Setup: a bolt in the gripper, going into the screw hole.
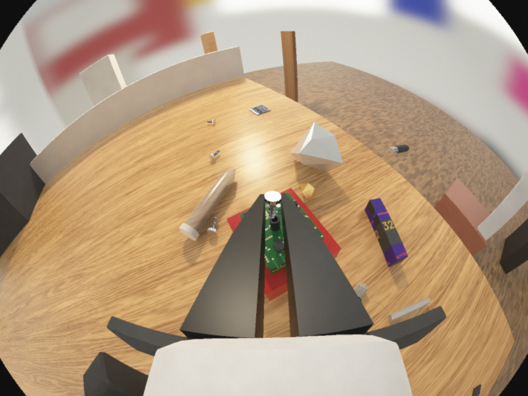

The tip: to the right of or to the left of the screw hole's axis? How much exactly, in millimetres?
left, 2.2 mm

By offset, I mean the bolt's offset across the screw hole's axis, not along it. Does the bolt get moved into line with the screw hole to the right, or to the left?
right

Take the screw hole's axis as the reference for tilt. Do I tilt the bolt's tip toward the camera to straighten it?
No.

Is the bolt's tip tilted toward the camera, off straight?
Yes.

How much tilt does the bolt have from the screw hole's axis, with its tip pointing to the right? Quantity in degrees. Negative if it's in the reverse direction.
-8

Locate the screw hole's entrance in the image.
[274, 219]

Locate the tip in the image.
[271, 216]

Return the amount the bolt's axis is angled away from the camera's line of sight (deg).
45 degrees

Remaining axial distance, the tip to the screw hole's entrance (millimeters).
5.6 mm

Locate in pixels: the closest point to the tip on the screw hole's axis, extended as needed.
[274, 215]

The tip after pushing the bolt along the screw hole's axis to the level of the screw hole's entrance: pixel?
[271, 220]

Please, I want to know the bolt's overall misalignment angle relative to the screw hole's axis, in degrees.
14 degrees
